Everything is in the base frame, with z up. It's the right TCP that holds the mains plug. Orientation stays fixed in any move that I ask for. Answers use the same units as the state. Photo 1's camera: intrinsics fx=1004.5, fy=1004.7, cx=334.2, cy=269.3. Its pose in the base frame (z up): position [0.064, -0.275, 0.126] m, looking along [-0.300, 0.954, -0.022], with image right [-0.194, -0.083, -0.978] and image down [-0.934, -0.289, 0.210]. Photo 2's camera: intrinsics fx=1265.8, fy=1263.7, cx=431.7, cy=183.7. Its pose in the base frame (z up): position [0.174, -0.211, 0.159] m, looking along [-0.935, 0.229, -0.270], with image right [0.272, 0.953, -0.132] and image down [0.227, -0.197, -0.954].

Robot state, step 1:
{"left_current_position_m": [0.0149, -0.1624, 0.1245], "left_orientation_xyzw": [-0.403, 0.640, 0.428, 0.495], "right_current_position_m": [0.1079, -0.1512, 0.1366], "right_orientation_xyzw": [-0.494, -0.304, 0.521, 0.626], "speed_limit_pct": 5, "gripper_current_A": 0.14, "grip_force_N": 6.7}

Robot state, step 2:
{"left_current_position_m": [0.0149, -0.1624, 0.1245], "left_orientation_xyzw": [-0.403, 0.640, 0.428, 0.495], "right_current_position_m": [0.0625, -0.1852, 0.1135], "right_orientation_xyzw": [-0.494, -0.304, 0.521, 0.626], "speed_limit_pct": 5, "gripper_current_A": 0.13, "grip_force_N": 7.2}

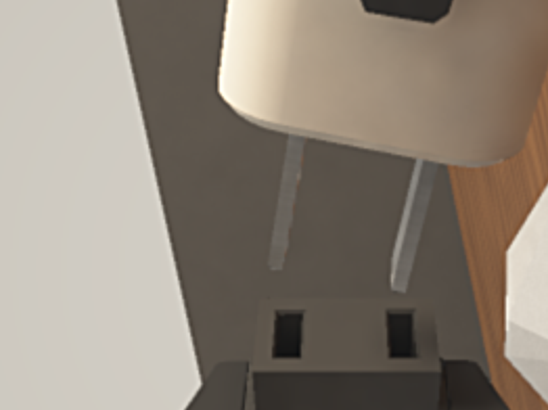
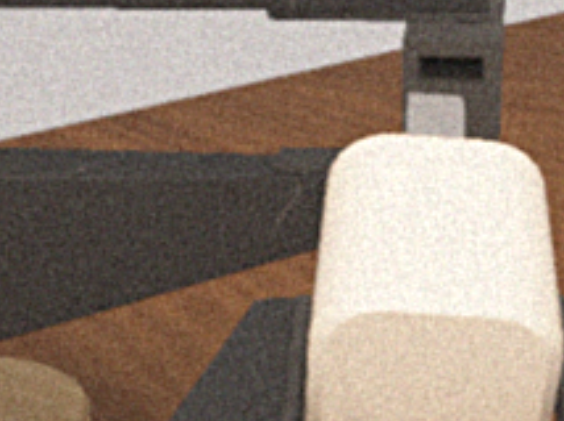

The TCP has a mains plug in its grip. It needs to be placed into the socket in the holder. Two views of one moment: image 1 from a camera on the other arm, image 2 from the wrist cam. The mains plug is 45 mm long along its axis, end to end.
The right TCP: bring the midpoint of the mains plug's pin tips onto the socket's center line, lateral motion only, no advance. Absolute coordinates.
[0.0629, -0.1836, 0.1125]

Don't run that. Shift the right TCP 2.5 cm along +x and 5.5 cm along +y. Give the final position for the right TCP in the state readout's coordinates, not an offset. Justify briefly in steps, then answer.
Now at [0.0625, -0.1852, 0.1135]
Move by [0.0250, 0.0550, 0.0000]
x: 0.0625 + 0.0250 = 0.0875
y: -0.1852 + 0.0550 = -0.1302
z: 0.1135 + 0.0000 = 0.1135
Answer: [0.0875, -0.1302, 0.1135]
